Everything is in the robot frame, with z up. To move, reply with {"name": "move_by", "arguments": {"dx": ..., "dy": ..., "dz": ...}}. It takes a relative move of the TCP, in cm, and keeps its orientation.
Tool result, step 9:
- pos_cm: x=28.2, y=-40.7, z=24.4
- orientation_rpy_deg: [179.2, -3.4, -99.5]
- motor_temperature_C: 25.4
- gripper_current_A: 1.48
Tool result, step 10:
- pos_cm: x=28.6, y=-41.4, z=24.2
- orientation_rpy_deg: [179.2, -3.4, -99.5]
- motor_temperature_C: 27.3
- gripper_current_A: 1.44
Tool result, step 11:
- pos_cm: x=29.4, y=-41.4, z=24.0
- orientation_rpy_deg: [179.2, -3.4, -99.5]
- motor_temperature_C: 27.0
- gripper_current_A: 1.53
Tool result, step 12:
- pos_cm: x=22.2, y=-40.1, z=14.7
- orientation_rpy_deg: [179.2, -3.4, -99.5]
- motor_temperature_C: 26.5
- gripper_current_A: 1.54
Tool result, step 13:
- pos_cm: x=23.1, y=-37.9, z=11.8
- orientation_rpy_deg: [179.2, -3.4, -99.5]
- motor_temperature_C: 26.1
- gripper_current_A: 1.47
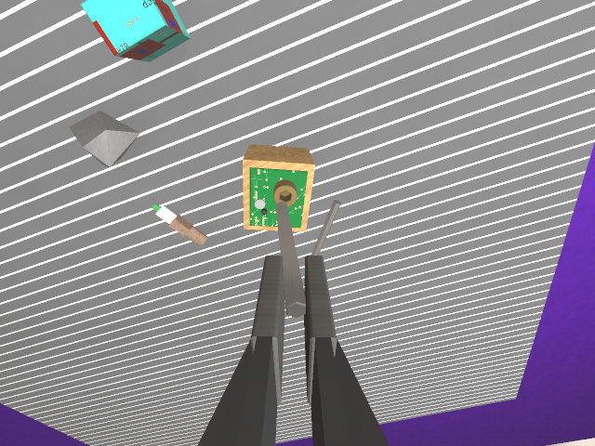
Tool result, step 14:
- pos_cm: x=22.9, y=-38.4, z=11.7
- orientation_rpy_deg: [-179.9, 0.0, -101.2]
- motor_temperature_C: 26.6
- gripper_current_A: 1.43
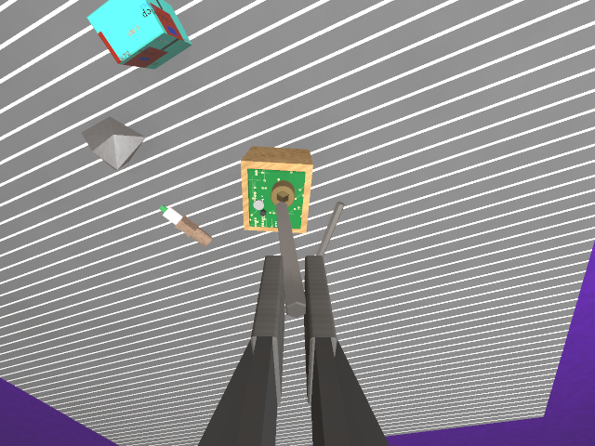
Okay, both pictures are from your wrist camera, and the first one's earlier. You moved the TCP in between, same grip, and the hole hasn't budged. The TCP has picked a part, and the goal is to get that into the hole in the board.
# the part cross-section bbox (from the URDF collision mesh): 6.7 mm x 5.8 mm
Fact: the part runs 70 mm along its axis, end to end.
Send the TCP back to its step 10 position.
{"name": "move_by", "arguments": {"dx": 5.7, "dy": -3.0, "dz": 12.5}}
